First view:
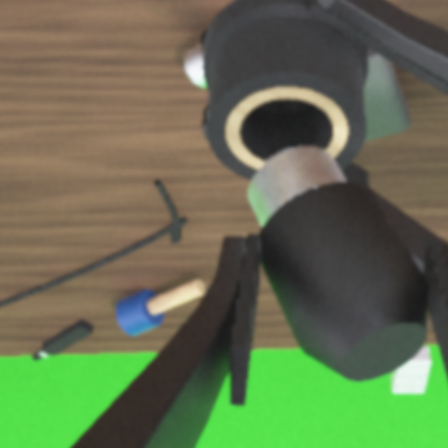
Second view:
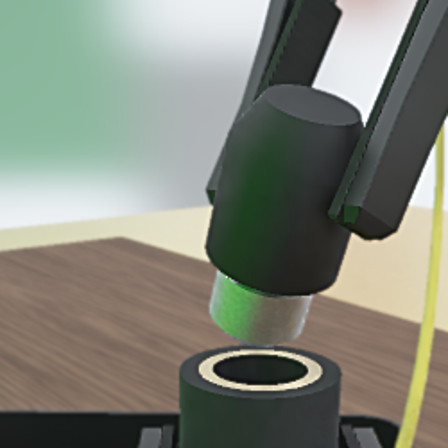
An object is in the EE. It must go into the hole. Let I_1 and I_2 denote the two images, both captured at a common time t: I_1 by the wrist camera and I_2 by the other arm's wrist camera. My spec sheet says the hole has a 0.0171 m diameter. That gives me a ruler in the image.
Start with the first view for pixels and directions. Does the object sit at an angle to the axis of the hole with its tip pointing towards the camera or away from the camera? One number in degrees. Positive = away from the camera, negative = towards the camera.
-2
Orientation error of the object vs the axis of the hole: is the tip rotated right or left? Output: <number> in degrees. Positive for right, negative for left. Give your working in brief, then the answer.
Tip at (287, 171)
30 mm back along its center line: (357, 303)
If it were straight, that would be at (289, 312)
The difference has a component of 68.2 px right
At about 6.4 px/mm, that's 68.2 / 6.4 = 10.7 mm
Its rear end leans asin(10.7 / 30) = 21° that way, so its tip points left
=> -21
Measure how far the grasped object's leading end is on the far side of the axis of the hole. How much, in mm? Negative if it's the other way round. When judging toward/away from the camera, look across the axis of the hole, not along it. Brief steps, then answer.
The first view: tip at (287, 171), hole at (286, 132)
The second view: tip at (253, 327), hole at (260, 369)
Let g be the gap along the axis, d the offset away from the first view's camera, and s the offset to the right in the first view
s ≈ -0.1 mm
In the first view it looks 6.8 mm out along the axis: 0.7 g + 0.71 d = 6.8
In the second view it looks 7.2 mm out along the axis: 0.94 g - 0.21 d - 0.25 s = 7.2
Solving: g = 8.0 mm, d = 1.7 mm
=> 1.7
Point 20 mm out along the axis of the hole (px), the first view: (288, 217)
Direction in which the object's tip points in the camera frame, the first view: [-0.37, -0.70, 0.61]
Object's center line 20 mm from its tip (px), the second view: (280, 225)
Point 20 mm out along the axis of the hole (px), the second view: (262, 257)
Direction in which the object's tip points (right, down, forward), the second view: [-0.19, 0.76, 0.62]
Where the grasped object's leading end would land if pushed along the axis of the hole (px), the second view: (252, 371)
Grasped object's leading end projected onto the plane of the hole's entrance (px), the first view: (286, 139)
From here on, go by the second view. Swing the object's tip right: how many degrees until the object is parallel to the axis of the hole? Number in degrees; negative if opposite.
12
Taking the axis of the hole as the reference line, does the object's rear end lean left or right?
Right
